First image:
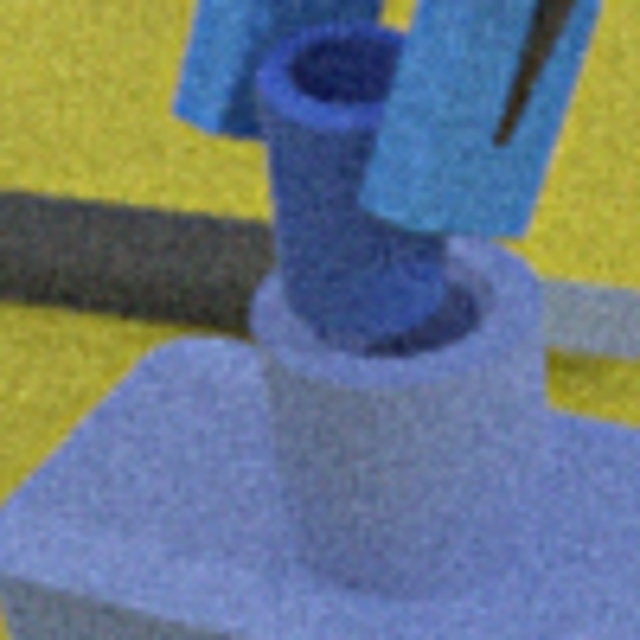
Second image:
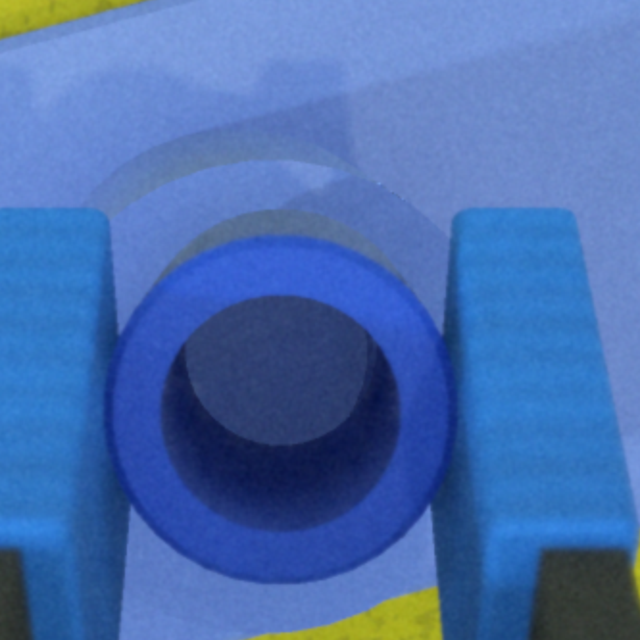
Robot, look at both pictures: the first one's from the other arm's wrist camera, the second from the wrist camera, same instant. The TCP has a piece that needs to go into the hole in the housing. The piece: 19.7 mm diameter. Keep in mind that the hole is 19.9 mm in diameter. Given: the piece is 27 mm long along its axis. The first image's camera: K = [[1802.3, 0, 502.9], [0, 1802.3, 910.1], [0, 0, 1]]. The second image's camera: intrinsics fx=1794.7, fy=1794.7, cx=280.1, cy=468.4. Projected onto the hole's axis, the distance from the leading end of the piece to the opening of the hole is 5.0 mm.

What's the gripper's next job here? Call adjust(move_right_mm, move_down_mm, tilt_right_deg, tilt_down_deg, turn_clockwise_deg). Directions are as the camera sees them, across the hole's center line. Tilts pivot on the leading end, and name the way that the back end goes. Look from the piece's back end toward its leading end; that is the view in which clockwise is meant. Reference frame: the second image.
adjust(-0.3, 4.9, 6, 3, 0)
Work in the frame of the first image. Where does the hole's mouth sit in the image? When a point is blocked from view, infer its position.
(397, 302)
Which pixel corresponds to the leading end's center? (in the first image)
(364, 282)
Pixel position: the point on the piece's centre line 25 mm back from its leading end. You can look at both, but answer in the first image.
(349, 83)
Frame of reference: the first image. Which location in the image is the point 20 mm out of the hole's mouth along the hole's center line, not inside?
(381, 142)
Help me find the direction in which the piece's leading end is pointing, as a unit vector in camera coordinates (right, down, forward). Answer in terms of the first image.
[0.00, 0.56, 0.83]
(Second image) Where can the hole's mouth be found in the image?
(269, 404)
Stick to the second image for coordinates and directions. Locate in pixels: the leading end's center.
(280, 351)
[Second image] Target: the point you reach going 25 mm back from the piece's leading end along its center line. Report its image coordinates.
(280, 410)
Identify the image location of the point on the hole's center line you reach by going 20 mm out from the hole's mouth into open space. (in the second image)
(299, 475)
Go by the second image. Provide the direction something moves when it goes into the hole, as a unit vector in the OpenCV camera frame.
[-0.10, -0.25, 0.96]
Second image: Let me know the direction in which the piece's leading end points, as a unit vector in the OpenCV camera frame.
[0.00, -0.20, 0.98]
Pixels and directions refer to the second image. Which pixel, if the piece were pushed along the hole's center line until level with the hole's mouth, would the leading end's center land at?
(273, 338)
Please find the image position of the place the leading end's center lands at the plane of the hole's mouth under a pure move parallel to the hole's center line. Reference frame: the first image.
(368, 320)
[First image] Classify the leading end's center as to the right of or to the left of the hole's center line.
left
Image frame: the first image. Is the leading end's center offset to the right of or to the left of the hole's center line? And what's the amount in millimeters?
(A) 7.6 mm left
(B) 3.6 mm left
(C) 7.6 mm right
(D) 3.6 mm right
B
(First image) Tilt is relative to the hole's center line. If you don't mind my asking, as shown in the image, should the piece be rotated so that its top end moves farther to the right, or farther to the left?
Its top end should move 2° farther to the left.
